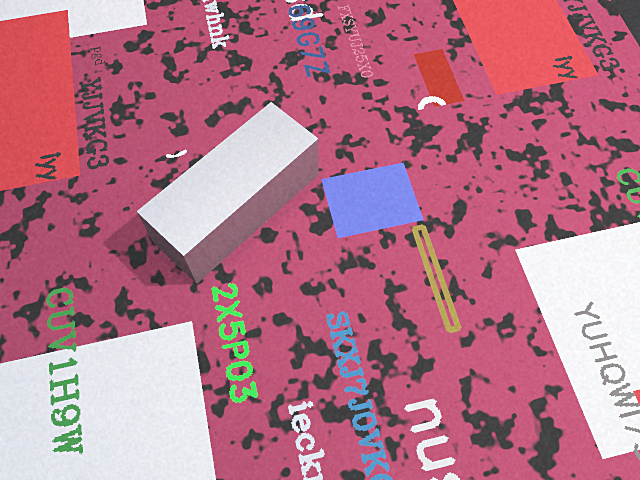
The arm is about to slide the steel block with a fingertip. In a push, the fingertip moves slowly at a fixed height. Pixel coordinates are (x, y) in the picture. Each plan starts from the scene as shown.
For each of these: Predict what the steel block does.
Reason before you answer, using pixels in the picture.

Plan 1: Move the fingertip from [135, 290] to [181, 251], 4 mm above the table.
Center of mass: [234, 191]
The line of the push goes through the center of mass.
That leaves almost no lever to turn it.
Answer: It slides along with almost no turn.

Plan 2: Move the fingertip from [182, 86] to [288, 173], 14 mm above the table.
Center of mass: [234, 191]
Looking along the push, its line passes 19 mm left of the center of mass.
Pushing on the left turns it clockwise.
Answer: It slides, and turns clockwise by about 50° (seen from above).

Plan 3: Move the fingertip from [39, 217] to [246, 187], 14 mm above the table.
Center of mass: [234, 191]
The line of the push goes through the center of mass.
The fingertip meets that side 53° from head-on, so it slides along it, and the force ends up right of the center of mass.
That turns it counterclockwise.
Answer: It slides, and turns counterclockwise by about 35° (seen from above).

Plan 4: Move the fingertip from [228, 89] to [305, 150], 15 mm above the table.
Center of mass: [234, 191]
Looking along the push, its line passes 31 mm left of the center of mass.
Pushing on the left turns it clockwise.
Answer: It slides, and turns clockwise by about 40° (seen from above).

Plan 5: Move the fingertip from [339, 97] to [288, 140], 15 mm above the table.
Center of mass: [234, 191]
The line of the push goes through the center of mass.
That leaves almost no lever to turn it.
Answer: It slides along with almost no turn.

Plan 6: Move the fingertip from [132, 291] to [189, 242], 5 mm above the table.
Center of mass: [234, 191]
The line of the push goes through the center of mass.
That leaves almost no lever to turn it.
Answer: It slides along with almost no turn.
